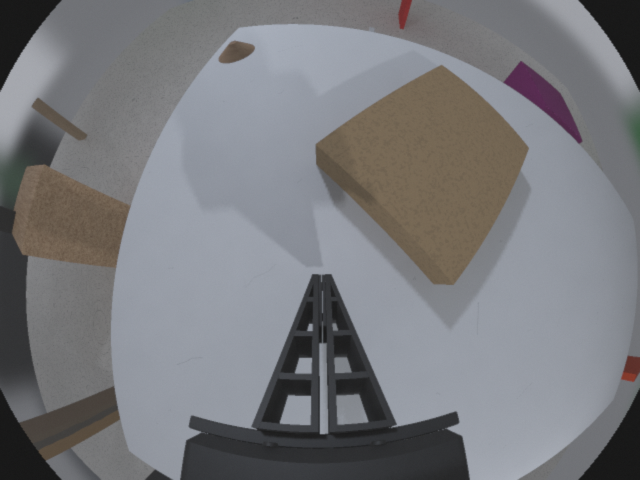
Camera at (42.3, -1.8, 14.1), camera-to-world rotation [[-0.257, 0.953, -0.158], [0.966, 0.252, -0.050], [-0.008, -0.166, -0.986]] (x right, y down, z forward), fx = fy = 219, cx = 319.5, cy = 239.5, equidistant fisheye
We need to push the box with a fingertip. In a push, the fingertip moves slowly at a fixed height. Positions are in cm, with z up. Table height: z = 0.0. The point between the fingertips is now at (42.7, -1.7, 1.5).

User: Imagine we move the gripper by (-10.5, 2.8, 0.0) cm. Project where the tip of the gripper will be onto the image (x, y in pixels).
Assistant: (397, 144)

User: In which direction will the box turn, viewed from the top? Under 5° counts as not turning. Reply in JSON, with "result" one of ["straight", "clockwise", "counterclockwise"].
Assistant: {"result": "clockwise"}

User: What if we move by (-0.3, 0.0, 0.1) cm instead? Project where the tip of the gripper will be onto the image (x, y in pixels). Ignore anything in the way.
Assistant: (323, 279)

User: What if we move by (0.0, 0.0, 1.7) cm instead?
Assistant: (322, 286)
